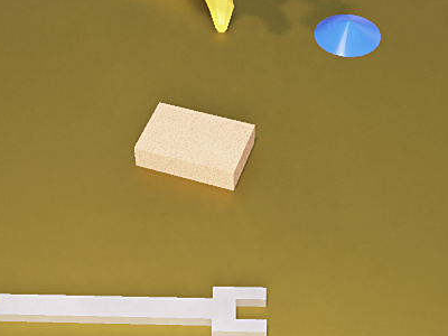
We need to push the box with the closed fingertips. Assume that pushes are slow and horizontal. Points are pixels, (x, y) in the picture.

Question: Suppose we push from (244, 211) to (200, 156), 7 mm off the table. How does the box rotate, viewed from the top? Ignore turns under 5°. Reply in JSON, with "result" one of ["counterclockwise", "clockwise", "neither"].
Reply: {"result": "counterclockwise"}
